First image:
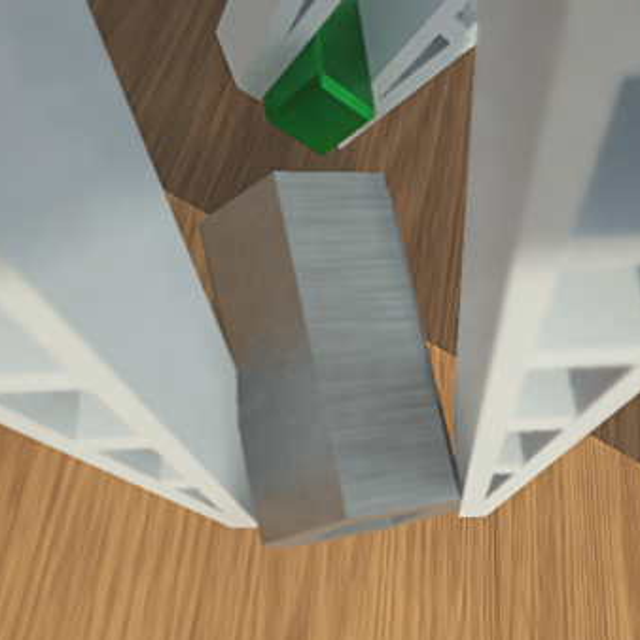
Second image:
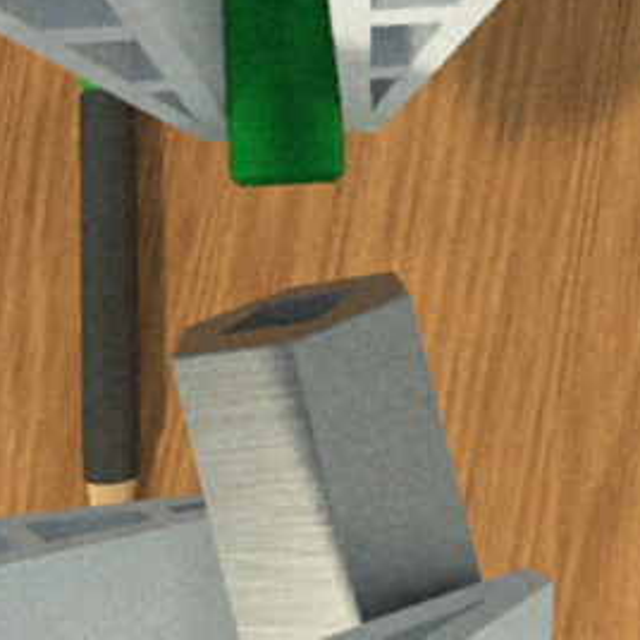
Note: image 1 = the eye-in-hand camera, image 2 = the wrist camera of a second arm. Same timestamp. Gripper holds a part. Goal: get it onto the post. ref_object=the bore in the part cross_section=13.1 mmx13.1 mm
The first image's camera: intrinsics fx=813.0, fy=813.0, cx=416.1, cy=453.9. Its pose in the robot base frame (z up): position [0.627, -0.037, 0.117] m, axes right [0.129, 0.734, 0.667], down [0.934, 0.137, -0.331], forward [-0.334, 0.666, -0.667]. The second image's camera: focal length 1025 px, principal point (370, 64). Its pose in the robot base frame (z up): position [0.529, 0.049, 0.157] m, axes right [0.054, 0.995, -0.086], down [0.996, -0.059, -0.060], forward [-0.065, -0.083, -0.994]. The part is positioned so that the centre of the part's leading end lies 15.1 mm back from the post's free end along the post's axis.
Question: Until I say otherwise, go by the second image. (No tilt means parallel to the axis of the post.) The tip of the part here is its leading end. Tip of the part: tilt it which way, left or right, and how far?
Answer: 12° to the right
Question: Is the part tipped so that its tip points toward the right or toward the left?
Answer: Its tip points toward the left.
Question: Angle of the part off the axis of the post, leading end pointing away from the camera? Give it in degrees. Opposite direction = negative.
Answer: -3
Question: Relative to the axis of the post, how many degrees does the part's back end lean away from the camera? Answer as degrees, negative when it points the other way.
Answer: 3
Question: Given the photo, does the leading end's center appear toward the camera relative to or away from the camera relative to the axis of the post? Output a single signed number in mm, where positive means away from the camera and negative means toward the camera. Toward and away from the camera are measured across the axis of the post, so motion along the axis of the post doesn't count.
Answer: 5.8
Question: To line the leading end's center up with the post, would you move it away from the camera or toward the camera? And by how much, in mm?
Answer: toward, 5.8 mm
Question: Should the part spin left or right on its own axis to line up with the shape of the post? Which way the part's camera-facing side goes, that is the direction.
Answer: right
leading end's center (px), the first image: (303, 219)
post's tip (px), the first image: (322, 123)
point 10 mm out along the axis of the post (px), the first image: (329, 174)
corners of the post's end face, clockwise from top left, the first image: (273, 125), (321, 84), (370, 120), (323, 157)
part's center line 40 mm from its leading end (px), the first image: (358, 473)
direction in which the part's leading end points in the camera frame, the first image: [-0.22, -0.96, 0.16]
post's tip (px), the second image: (289, 184)
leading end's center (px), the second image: (290, 310)
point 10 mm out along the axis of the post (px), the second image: (293, 272)
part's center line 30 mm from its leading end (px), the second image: (352, 558)
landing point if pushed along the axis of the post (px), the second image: (285, 183)
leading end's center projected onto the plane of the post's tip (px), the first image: (294, 141)
